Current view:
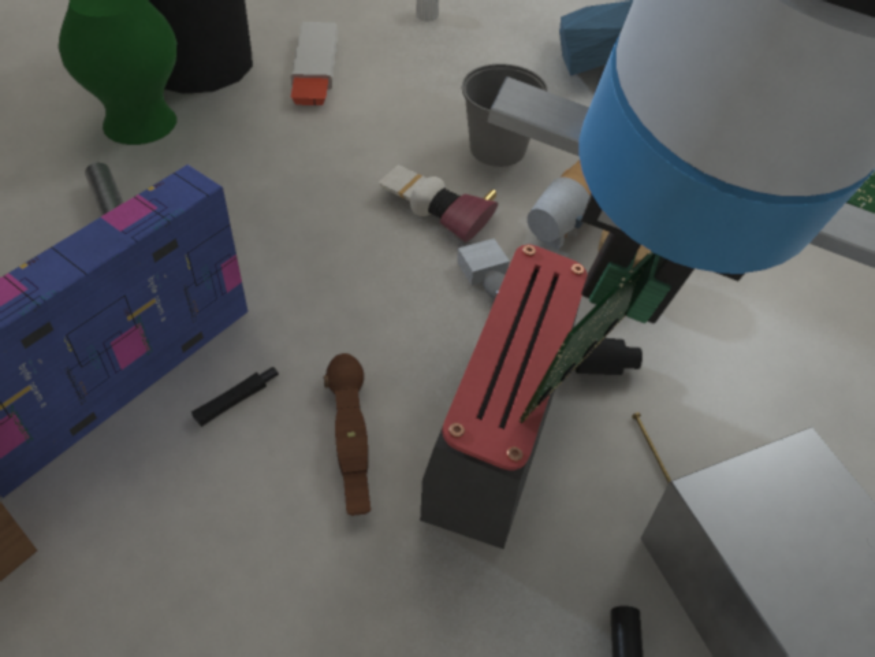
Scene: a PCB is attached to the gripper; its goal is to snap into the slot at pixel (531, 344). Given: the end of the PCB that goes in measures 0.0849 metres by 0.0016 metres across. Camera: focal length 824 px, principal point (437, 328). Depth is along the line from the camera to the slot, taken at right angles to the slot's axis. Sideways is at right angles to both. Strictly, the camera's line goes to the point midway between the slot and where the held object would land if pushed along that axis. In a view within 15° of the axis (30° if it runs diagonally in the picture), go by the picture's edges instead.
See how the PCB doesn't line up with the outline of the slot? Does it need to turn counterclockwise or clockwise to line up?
counterclockwise
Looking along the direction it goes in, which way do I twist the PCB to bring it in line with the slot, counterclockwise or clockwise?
Twist it 22° counterclockwise.
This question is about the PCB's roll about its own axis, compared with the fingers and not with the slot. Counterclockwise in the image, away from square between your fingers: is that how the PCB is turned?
No
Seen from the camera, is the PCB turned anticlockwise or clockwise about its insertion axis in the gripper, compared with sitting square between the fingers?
Clockwise
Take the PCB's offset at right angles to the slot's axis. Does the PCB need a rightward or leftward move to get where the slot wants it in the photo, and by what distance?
Leftward, 21 mm
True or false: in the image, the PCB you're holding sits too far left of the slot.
False
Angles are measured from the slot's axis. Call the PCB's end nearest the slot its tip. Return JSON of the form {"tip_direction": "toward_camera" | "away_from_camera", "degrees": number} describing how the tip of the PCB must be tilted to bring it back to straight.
{"tip_direction": "toward_camera", "degrees": 8}
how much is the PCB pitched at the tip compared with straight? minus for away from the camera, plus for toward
-8°
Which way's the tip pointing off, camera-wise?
Away from the camera.
